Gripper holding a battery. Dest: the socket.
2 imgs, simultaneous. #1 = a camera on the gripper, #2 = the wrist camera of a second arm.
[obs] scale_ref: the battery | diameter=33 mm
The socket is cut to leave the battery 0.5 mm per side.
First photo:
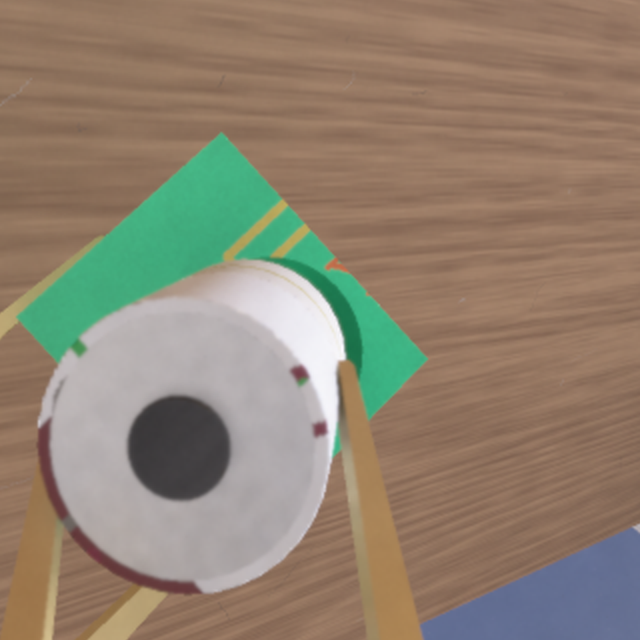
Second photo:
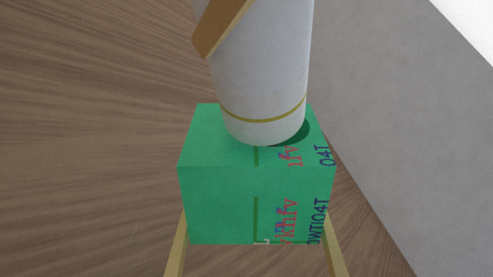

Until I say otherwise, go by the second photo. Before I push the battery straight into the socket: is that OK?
Not yet. Swing the battery's tail end 4.6° right and 19.8° farther from the camera, pivoting on its tip. Shift the battery 3.3 mm right and 5.1 mm farther from the camera. Then push it straight in.
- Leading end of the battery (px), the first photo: [247, 355]
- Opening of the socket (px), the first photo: [271, 351]
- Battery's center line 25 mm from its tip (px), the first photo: [226, 384]
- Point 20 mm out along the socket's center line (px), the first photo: [299, 353]
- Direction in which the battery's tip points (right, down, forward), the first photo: [0.15, 0.00, 0.99]
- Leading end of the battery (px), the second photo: [263, 113]
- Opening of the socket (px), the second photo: [270, 124]
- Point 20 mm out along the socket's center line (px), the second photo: [273, 81]
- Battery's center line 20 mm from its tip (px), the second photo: [259, 75]
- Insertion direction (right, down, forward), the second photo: [0.00, 0.84, 0.54]
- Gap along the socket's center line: 8.0 mm
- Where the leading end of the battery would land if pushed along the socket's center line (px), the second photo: [262, 130]
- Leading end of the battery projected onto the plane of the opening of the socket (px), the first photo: [238, 355]

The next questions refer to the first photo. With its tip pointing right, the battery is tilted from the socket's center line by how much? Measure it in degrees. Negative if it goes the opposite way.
18.3

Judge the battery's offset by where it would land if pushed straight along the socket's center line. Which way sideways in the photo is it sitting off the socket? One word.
left
